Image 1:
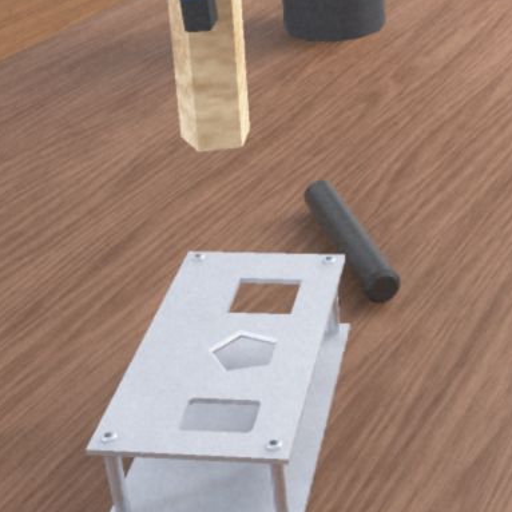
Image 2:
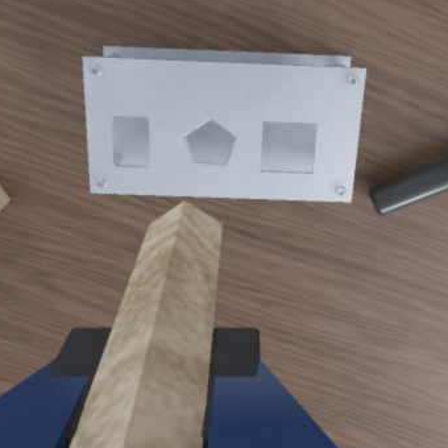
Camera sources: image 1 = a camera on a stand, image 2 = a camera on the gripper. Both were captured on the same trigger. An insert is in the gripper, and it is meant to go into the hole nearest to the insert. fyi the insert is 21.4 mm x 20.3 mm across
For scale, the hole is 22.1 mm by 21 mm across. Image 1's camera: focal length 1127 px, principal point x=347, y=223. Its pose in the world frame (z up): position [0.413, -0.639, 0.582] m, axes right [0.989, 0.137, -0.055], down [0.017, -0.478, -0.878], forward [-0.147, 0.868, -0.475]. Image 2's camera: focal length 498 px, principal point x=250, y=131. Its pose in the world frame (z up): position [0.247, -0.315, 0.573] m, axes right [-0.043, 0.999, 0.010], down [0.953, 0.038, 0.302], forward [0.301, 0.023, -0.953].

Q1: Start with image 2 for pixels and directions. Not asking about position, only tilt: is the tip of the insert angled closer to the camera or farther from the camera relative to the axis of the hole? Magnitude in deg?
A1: closer, 2°

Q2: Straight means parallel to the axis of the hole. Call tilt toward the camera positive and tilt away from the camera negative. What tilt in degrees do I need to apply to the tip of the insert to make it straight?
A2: -2°

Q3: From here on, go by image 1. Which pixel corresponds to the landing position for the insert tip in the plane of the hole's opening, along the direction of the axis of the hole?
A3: x=242, y=353

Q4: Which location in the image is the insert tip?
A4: x=216, y=137

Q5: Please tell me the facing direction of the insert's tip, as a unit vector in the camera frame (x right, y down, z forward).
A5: [0.02, 0.88, 0.48]

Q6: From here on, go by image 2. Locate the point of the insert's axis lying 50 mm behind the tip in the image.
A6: x=158, y=366

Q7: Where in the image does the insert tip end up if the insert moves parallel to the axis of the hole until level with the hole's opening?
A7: x=206, y=144

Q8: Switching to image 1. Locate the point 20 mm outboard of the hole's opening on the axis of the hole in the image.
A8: x=238, y=301

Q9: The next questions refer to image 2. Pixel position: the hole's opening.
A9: x=209, y=145

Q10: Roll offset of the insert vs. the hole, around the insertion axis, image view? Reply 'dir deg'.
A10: ccw 3

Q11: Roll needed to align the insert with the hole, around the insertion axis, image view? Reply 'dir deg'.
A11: cw 3

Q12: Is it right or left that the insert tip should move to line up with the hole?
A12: right

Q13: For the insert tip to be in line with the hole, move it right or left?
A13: right

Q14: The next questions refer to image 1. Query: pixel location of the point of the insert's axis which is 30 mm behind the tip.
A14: x=209, y=45

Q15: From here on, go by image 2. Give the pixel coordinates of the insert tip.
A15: x=186, y=234

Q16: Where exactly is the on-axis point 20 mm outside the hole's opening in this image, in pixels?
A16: x=206, y=161

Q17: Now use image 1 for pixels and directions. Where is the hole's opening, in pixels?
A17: x=244, y=350
